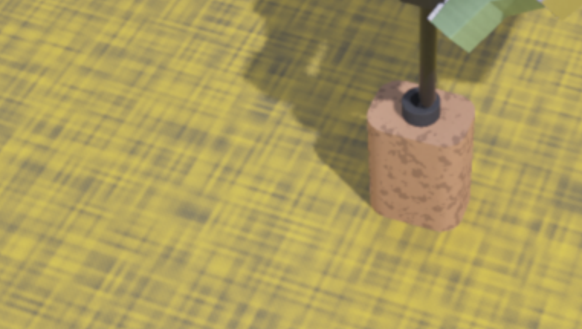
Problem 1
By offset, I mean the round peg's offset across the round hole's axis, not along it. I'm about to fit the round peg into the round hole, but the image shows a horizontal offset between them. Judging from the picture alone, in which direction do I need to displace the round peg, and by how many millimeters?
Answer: Left, 1.9 mm.
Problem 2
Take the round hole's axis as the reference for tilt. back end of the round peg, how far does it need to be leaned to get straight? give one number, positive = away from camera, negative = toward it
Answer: +4.6°
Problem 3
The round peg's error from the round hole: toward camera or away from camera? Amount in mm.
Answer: Toward camera, 3.2 mm.
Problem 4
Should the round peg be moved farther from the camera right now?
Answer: Yes
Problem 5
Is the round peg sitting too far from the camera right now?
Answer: No
